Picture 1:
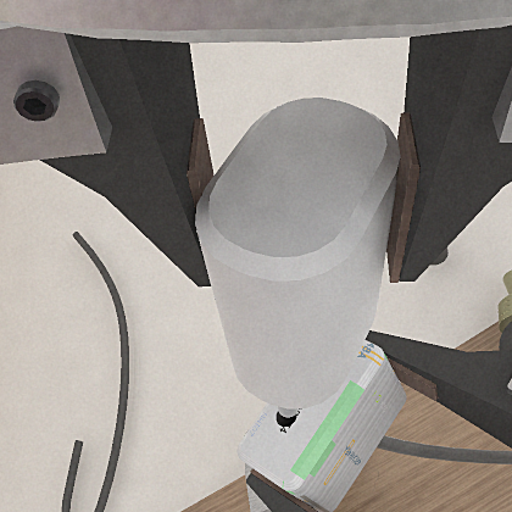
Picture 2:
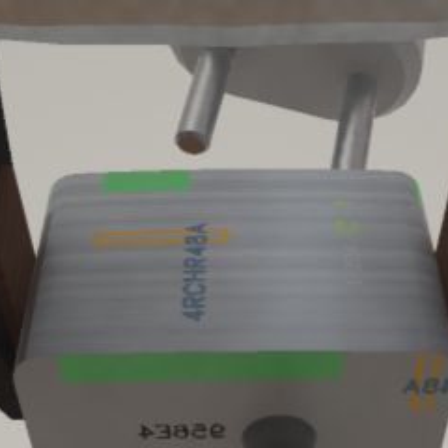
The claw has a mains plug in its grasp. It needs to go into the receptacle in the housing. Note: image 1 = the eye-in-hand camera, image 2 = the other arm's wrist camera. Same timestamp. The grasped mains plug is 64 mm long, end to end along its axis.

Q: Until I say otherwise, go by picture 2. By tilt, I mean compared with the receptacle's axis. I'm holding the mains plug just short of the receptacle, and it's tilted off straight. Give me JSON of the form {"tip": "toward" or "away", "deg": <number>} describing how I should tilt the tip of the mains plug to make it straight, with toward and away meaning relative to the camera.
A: {"tip": "toward", "deg": 14}
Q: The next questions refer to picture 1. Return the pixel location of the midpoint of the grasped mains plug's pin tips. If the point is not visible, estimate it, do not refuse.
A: [307, 371]
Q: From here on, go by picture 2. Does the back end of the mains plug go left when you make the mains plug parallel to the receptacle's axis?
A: Yes
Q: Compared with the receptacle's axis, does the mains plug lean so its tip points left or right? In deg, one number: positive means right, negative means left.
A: -12
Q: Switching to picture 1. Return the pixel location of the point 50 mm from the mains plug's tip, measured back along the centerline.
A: [302, 231]
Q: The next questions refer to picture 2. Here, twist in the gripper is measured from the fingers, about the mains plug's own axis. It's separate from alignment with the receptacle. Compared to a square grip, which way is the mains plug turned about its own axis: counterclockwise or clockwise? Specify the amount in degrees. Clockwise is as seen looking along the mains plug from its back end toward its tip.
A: Clockwise, 26 deg
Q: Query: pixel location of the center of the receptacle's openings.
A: [270, 245]
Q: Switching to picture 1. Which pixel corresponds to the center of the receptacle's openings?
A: [309, 382]
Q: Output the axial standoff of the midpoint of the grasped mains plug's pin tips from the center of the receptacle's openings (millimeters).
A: 11 mm
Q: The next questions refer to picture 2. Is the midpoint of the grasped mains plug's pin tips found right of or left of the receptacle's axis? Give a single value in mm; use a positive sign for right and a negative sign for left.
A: 0
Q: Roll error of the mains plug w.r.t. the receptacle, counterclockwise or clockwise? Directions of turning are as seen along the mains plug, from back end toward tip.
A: Counterclockwise
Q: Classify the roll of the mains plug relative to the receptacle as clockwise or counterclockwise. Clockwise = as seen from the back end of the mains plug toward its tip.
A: Counterclockwise
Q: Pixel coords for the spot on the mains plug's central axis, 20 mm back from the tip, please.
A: [294, 52]
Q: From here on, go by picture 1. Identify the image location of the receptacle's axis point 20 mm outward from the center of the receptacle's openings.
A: [277, 346]
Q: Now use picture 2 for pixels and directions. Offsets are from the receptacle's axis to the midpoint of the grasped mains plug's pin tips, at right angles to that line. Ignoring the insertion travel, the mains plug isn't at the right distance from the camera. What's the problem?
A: It's too close to the camera.
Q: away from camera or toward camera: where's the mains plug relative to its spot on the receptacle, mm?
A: toward camera, 4 mm
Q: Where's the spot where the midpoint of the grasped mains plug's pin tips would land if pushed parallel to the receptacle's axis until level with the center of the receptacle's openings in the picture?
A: [271, 218]
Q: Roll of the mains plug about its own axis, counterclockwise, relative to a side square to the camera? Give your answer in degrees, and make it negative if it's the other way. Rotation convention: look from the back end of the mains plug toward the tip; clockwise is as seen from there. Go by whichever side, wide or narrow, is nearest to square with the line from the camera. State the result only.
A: 3
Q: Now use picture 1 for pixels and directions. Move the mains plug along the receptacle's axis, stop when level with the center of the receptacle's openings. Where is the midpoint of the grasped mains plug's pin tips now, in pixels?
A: [322, 389]
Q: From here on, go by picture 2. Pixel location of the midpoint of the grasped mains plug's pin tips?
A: [268, 164]
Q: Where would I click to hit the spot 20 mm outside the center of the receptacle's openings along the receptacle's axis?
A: [265, 148]
